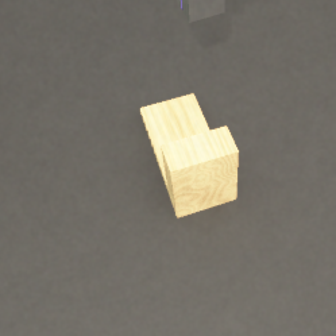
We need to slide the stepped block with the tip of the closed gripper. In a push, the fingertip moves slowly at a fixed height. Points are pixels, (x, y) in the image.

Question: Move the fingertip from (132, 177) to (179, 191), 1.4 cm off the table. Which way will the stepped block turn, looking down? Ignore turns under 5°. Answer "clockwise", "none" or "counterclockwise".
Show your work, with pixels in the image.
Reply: In the image, it goes mostly right.
The center of mass is at (193, 160). Projected to the push's height, it's at (193, 165).
The push's line passes below the center of mass.
Pushing right, below the center of mass, turns it counterclockwise.
Answer: counterclockwise
